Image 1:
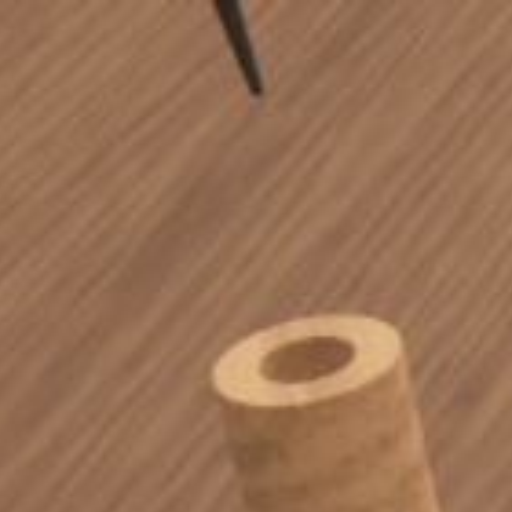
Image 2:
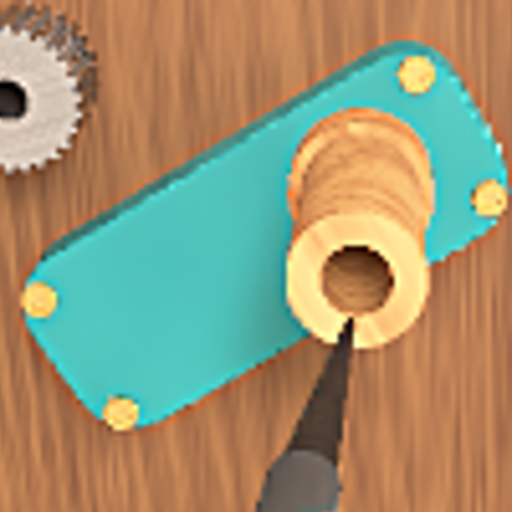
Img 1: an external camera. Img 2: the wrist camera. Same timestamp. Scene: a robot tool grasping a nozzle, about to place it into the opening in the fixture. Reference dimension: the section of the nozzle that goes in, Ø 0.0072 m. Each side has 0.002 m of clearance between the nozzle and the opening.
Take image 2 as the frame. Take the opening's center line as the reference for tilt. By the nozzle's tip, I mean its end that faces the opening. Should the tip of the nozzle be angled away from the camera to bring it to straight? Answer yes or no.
yes
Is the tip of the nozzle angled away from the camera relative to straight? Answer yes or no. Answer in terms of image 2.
no
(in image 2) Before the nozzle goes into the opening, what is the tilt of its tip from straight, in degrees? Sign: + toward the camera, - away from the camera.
+4°
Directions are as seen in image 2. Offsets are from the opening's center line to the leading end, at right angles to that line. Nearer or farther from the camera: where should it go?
farther
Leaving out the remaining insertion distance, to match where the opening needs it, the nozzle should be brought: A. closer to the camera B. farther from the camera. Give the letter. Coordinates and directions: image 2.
B
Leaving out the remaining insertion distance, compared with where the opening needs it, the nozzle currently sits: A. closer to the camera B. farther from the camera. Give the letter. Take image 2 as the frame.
A
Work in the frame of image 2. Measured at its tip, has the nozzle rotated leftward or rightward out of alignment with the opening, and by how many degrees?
Rightward, 5°
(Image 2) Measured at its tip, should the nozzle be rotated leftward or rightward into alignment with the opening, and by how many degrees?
Leftward, 5°
